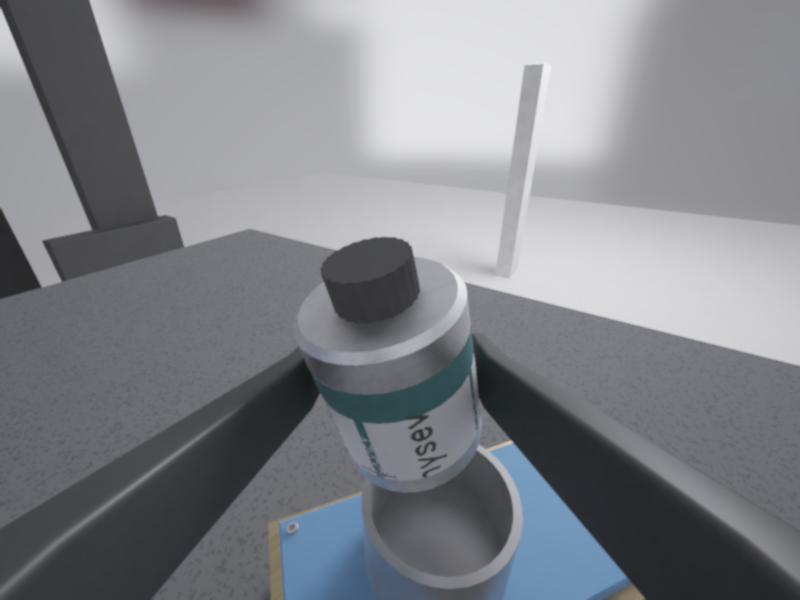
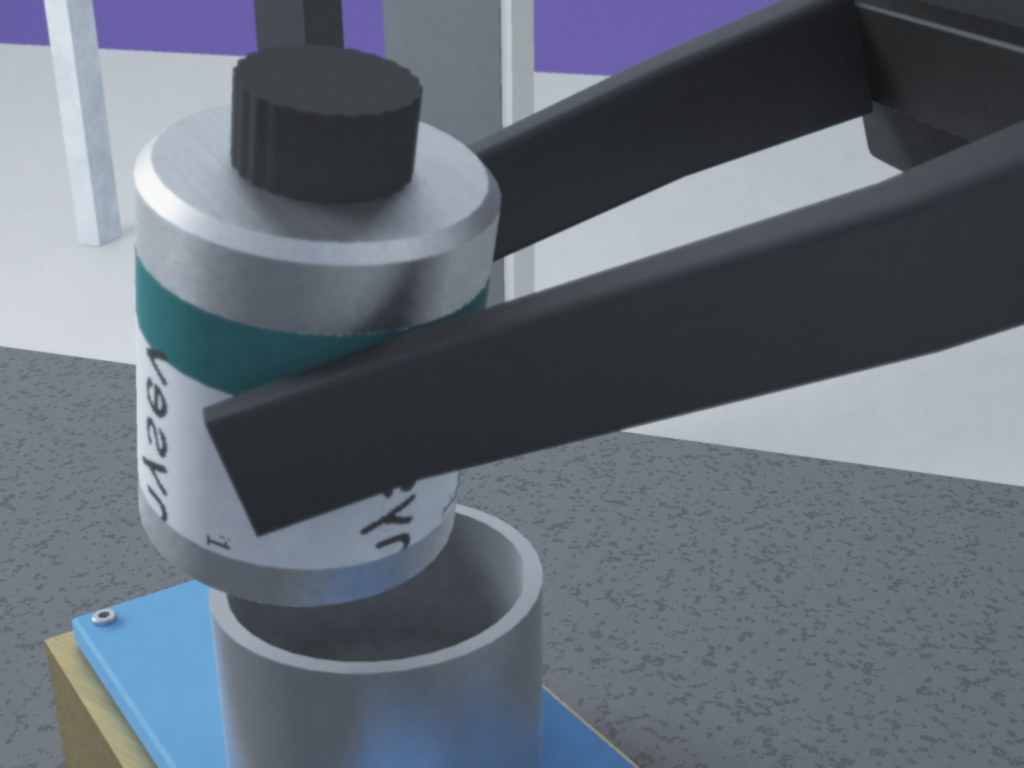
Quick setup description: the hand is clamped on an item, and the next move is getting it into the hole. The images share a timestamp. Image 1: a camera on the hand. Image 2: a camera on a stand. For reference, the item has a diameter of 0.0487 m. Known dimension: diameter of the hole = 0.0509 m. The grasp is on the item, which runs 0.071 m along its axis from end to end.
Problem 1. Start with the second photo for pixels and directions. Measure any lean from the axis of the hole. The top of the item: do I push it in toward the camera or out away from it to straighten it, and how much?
Out away from the camera, 11 degrees

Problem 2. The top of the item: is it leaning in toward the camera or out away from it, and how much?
In toward the camera, 11 degrees

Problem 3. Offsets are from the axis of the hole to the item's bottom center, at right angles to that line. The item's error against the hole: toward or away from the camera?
Toward

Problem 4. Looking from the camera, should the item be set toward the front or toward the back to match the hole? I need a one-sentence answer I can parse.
It should be set toward the back.

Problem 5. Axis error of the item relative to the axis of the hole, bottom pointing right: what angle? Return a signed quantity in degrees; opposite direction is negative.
-7

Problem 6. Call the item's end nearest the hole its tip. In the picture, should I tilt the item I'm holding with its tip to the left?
No
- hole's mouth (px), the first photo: (440, 494)
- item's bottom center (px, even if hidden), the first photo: (414, 427)
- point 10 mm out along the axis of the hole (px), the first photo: (441, 476)
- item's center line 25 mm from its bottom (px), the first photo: (400, 380)
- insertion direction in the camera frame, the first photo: [0.00, 0.89, 0.46]
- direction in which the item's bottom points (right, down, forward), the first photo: [0.20, 0.82, 0.54]
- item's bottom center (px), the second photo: (299, 508)
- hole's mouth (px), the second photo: (377, 575)
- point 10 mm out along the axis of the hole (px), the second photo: (374, 523)
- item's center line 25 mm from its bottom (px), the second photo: (308, 375)
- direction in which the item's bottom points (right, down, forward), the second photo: [-0.14, 0.83, 0.54]
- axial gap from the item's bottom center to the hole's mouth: 19.7 mm
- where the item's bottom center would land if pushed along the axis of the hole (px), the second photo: (308, 614)
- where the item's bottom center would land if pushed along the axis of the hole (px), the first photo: (413, 463)

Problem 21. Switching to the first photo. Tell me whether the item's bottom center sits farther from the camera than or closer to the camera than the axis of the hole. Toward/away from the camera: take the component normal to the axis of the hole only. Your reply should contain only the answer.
farther
